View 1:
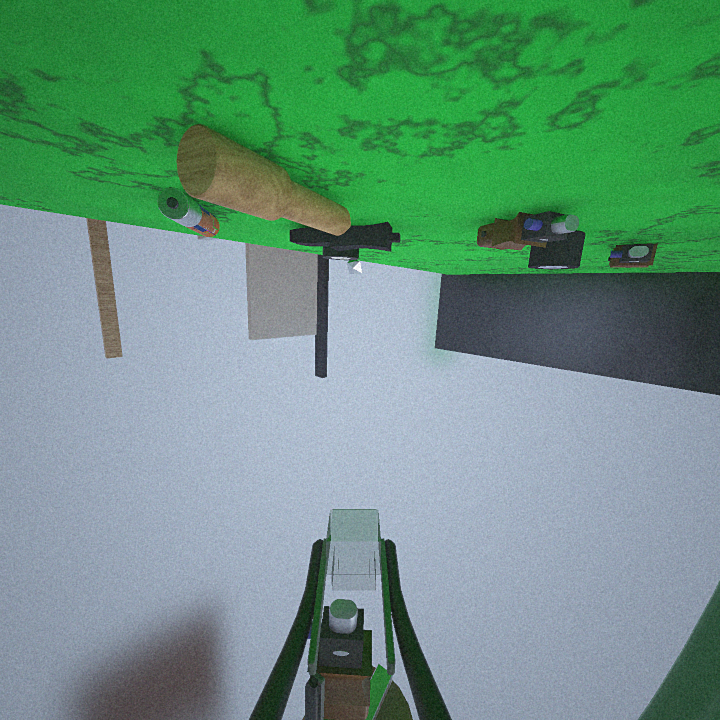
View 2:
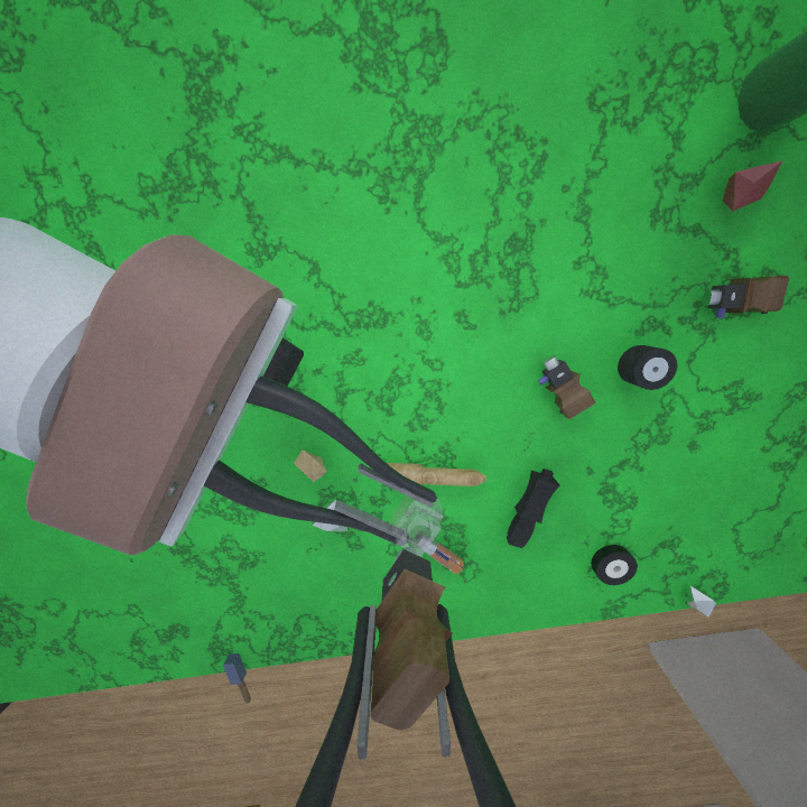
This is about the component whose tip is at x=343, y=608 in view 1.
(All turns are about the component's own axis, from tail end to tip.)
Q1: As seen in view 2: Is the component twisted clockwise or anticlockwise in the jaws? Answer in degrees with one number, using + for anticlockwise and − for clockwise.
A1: -31
